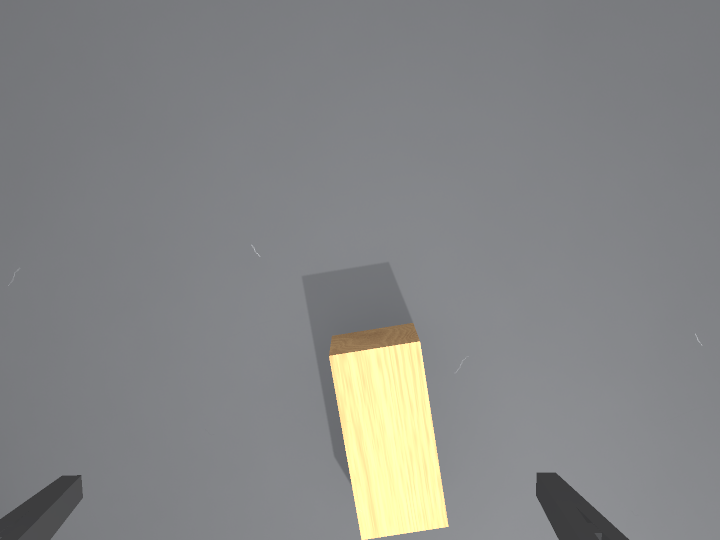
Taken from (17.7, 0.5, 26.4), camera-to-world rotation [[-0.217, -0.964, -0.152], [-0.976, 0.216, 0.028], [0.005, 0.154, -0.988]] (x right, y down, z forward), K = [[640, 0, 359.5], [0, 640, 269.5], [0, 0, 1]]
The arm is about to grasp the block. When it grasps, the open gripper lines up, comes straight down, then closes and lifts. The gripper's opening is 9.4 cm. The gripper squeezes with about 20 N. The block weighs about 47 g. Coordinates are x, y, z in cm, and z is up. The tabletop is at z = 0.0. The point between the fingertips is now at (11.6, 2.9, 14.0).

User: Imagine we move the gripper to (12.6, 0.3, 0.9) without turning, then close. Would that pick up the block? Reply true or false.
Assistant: false
